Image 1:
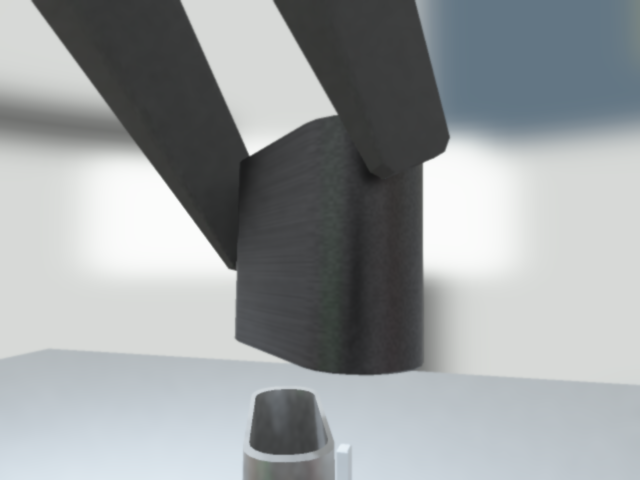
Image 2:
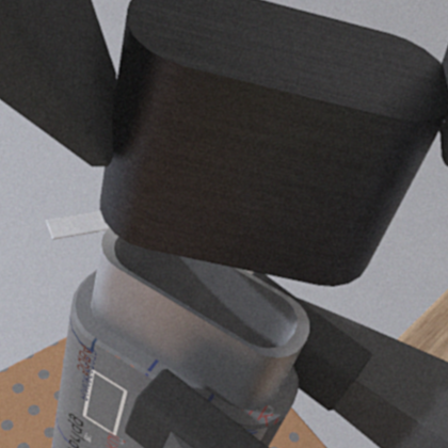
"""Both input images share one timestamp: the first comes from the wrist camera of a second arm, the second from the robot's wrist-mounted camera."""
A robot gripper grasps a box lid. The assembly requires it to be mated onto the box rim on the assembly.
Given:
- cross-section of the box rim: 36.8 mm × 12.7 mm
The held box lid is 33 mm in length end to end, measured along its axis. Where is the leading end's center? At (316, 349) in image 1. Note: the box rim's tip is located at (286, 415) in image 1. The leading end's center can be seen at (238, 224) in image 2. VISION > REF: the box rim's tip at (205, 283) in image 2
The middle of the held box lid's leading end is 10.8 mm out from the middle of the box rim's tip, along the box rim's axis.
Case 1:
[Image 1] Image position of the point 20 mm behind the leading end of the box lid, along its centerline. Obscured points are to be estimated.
(317, 229)
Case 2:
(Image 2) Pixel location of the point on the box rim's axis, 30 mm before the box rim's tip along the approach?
(250, 150)
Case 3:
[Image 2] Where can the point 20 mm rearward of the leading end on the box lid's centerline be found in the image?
(270, 127)
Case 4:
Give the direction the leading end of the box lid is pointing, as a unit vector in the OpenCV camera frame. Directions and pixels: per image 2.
[-0.25, 0.65, 0.71]
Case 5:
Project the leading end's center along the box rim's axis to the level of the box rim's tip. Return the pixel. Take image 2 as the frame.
(223, 266)
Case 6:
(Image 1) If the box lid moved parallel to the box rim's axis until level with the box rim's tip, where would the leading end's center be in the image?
(316, 415)
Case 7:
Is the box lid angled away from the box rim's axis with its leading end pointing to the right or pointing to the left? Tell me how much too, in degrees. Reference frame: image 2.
1° right
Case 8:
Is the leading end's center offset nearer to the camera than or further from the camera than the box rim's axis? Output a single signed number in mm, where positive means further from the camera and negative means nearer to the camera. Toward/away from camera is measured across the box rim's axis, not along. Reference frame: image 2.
+4.5
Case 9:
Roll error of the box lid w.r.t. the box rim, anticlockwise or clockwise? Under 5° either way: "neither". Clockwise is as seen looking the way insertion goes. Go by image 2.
anticlockwise
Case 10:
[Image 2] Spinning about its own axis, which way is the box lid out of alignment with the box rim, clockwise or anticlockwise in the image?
It's out anticlockwise.
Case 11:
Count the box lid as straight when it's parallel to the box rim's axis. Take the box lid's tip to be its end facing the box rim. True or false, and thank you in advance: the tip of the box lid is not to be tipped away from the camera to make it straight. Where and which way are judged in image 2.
False
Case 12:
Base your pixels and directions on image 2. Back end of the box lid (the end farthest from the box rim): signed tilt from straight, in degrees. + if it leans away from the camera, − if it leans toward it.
2°
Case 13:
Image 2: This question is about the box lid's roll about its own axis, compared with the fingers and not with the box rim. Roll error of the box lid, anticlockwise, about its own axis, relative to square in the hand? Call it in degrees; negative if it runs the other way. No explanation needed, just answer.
-3
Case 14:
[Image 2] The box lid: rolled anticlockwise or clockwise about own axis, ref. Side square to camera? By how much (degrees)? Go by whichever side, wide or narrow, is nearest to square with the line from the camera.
8° anticlockwise
